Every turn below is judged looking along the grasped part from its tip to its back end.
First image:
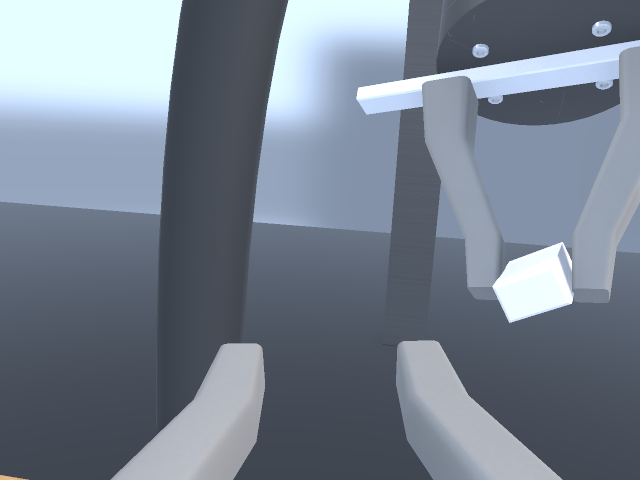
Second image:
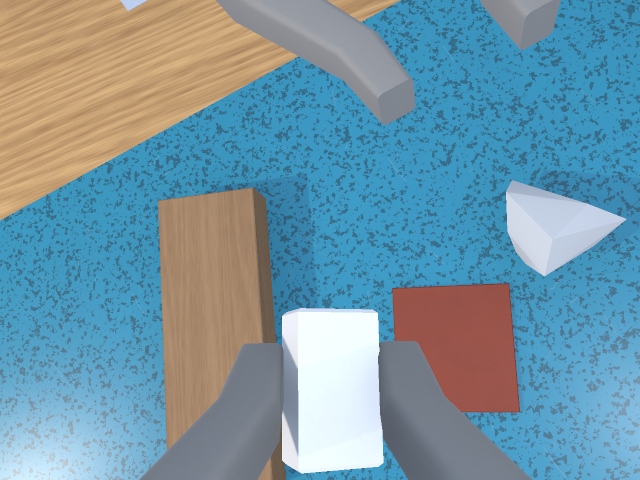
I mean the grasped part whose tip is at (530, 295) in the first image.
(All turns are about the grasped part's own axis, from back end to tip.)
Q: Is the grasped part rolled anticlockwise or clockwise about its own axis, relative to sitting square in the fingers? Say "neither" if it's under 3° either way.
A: anticlockwise
